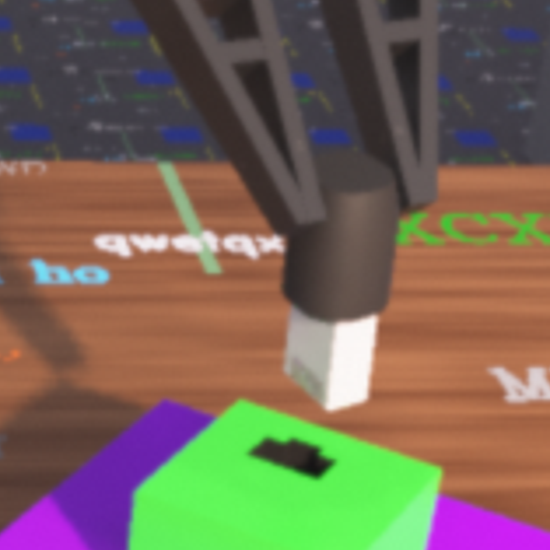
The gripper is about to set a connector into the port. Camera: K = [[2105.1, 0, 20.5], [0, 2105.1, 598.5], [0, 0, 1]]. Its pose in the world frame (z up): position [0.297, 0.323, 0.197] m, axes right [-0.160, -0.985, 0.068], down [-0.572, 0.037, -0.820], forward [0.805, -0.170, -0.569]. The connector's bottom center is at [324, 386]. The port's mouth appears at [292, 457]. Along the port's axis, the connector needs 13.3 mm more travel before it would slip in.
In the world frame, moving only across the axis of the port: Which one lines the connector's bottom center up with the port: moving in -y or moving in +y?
+y
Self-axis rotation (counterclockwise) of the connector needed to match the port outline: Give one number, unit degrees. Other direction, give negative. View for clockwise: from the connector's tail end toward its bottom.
31
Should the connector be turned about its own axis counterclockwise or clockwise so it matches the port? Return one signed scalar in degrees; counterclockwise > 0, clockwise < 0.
31
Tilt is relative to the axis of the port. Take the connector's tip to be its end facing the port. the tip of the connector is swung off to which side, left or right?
right
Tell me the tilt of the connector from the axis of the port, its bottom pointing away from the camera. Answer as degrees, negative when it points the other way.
5
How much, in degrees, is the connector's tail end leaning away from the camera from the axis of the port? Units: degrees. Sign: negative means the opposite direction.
-5
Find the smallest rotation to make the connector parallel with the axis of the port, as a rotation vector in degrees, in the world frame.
[4, 3, 0]
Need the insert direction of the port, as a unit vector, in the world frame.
[0.00, 0.00, -1.00]
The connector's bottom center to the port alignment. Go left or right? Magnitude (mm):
Left, 3 mm
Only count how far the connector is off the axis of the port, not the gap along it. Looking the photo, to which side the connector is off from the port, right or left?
Right
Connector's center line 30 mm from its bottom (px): [345, 203]
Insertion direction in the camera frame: [-0.07, 0.82, 0.57]
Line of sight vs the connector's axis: 58°
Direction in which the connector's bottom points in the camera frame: [-0.01, 0.78, 0.63]
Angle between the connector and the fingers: 45°
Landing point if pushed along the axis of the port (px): [310, 463]
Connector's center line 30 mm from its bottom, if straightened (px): [356, 197]
